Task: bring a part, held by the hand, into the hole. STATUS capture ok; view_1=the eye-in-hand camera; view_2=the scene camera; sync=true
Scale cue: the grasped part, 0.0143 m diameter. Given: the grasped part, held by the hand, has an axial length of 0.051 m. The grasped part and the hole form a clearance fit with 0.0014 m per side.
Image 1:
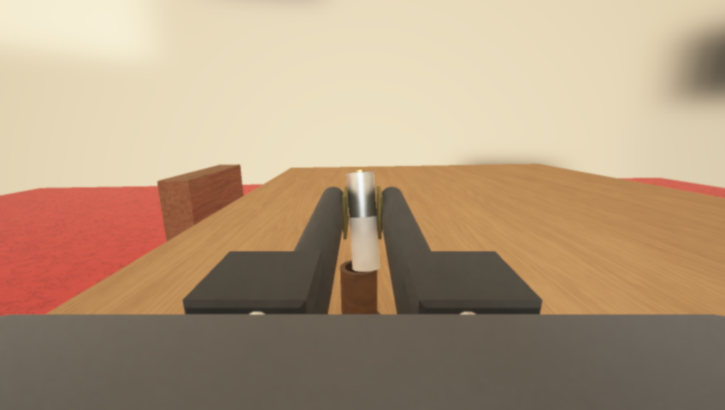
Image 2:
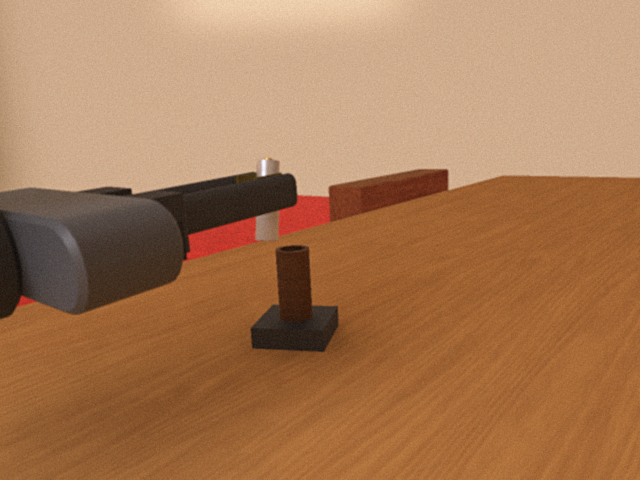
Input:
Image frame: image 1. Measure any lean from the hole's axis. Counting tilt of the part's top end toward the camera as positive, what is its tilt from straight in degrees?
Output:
-10°
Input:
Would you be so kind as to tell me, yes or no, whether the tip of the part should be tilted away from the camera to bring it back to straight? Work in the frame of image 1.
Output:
Yes
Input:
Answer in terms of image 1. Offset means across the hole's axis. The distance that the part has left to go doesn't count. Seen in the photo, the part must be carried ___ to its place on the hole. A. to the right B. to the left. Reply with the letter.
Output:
B
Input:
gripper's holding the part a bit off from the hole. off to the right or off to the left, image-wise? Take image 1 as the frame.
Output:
to the right
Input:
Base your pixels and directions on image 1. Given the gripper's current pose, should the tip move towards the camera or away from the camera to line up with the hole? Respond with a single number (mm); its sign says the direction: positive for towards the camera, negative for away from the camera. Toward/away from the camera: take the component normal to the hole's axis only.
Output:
-28
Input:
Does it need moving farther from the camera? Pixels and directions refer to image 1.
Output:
Yes.
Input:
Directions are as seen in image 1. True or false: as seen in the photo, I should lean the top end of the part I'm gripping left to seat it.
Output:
False
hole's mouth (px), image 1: x=358, y=266
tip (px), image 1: x=366, y=268
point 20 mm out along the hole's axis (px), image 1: x=358, y=235
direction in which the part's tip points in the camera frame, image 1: [0.06, 1.00, 0.06]
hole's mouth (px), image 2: x=292, y=248
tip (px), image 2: x=267, y=240
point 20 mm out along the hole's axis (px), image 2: x=290, y=219
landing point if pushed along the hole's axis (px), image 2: x=268, y=257
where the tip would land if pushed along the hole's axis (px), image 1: x=366, y=288
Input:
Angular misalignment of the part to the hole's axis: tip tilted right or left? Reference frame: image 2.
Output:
left
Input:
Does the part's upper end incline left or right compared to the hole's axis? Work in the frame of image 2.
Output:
right
